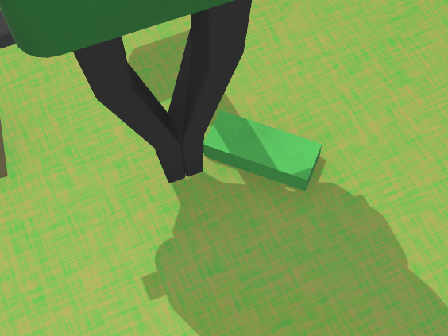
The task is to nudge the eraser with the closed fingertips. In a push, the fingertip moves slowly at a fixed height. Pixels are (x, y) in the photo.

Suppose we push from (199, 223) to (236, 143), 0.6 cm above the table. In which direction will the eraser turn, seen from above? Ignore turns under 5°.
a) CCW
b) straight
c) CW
c
